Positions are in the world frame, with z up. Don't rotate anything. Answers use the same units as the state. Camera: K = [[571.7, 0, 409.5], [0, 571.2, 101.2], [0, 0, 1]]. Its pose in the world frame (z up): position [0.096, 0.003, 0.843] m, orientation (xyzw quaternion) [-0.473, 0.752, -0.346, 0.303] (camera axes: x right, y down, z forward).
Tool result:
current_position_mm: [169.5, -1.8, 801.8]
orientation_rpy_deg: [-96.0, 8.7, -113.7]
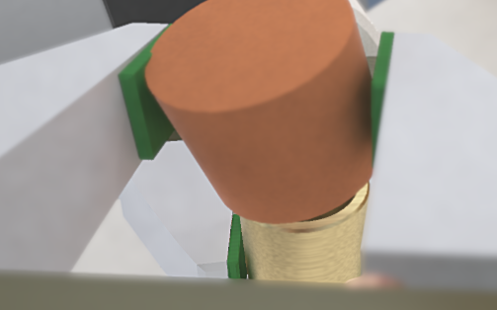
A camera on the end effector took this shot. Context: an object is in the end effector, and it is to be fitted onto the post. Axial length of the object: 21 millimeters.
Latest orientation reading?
[-96.0, 8.7, -113.7]
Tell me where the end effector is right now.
[169.5, -1.8, 801.8]
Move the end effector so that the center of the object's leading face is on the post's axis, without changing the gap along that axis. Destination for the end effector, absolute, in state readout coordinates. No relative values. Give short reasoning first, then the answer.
Now at [169.5, -1.8, 801.8]
Move by [5.1, -1.3, -0.3]
x: 169.5 + 5.1 = 174.6
y: -1.8 - 1.3 = -3.1
z: 801.8 - 0.3 = 801.5
Final answer: [174.6, -3.1, 801.5]
